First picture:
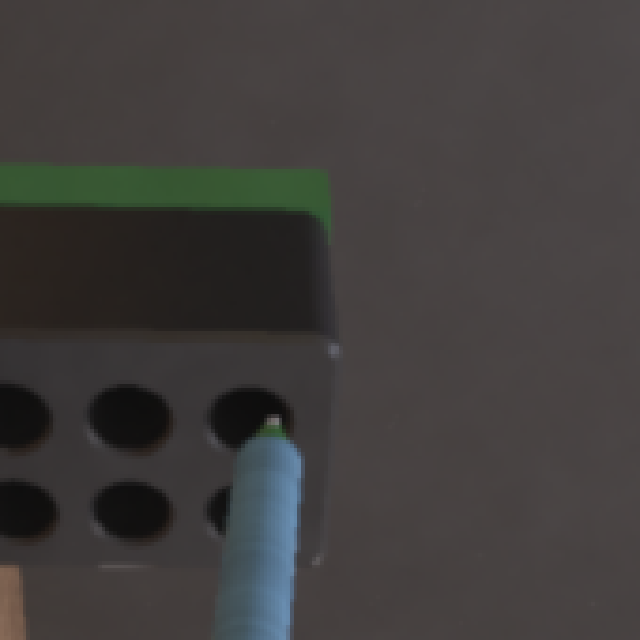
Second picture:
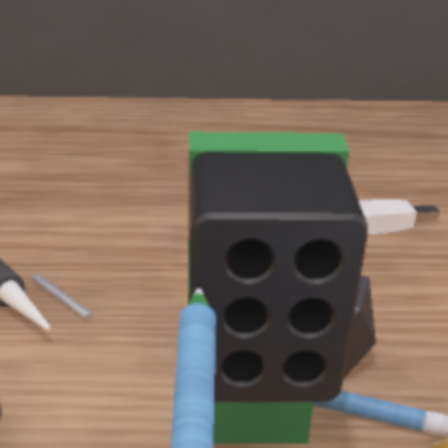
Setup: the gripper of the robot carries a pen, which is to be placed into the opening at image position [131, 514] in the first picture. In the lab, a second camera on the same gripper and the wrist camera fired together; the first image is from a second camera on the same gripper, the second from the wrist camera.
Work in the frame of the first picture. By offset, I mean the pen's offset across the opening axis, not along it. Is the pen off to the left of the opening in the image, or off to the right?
It's off to the right.
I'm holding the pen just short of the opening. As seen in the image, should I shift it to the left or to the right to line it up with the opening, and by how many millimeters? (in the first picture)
To the left, 22.4 mm
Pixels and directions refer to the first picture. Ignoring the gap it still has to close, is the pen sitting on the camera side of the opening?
Yes
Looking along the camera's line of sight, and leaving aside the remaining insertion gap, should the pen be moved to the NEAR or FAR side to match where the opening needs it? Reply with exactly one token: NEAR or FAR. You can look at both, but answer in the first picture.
FAR
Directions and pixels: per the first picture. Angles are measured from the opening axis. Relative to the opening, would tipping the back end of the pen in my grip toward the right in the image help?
Yes
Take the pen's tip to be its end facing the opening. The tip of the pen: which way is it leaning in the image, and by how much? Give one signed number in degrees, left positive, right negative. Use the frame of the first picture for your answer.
-5°
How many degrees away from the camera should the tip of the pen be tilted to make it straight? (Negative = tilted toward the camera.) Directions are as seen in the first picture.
-2°
